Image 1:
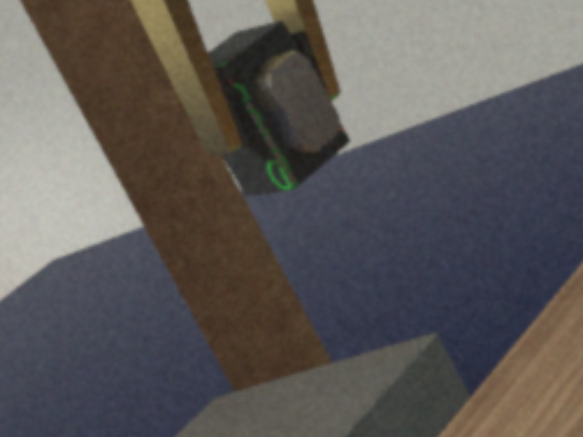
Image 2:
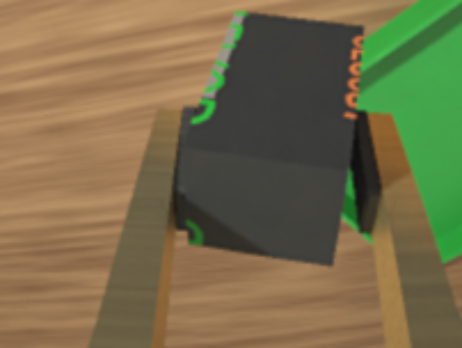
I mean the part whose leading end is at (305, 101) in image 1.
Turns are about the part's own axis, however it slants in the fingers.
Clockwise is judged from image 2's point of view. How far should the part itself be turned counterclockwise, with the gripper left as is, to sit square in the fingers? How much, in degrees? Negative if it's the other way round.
10.3
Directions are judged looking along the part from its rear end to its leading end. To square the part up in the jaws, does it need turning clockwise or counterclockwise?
counterclockwise
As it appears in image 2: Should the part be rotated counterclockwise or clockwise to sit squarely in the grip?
counterclockwise
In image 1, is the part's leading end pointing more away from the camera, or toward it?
toward
